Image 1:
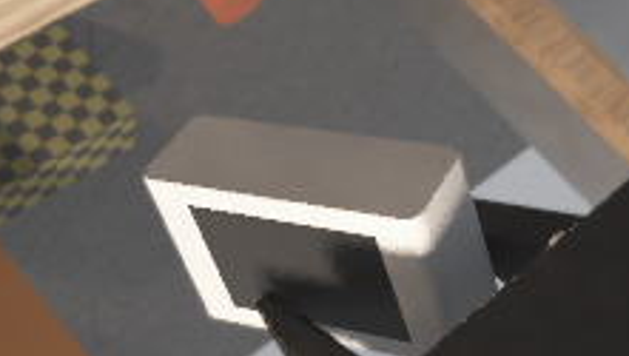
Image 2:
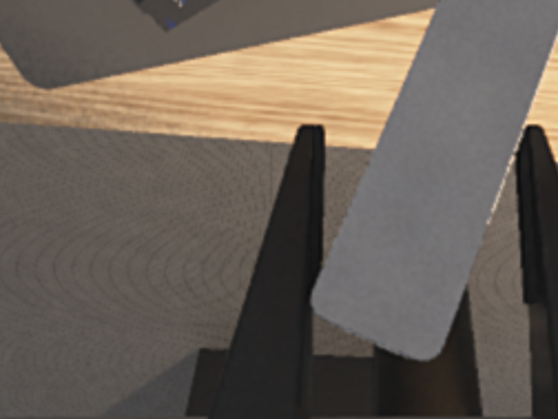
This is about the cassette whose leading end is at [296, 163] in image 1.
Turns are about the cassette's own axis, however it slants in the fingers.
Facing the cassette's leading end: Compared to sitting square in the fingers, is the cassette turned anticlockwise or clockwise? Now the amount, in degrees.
23° anticlockwise

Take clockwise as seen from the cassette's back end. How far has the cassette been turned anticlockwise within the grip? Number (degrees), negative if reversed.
-23

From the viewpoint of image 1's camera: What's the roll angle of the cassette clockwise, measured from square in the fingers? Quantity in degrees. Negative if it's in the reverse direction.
-23

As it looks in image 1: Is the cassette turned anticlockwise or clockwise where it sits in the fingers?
anticlockwise

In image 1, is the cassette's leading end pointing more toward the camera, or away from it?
toward
